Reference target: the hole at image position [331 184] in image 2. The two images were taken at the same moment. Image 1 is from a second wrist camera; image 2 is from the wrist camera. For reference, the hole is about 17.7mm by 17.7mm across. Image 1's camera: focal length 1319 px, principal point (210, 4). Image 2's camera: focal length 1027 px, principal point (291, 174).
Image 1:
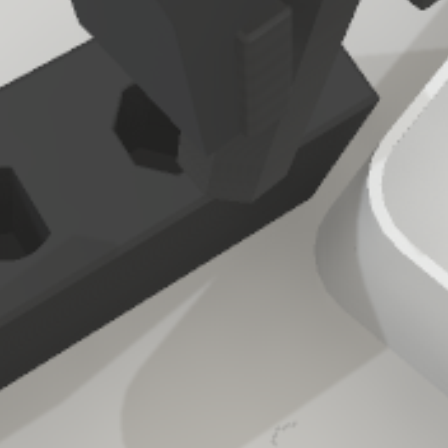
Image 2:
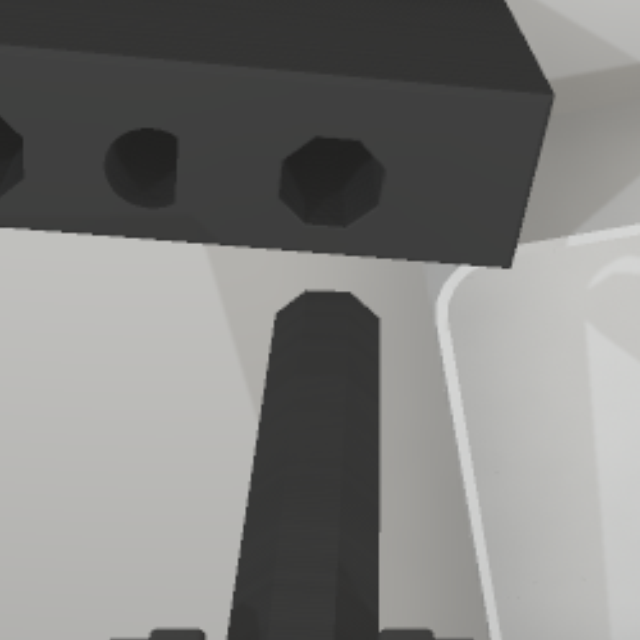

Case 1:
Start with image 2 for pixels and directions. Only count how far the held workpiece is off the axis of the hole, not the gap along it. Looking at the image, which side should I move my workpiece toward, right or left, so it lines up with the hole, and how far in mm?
Right, 2.3 mm
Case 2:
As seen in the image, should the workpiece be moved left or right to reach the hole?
Right
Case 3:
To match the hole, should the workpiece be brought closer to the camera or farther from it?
Closer
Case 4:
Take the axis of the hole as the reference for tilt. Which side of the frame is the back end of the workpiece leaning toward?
Left
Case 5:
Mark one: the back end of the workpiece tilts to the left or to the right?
left
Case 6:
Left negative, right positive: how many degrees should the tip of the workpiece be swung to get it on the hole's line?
-4.7°
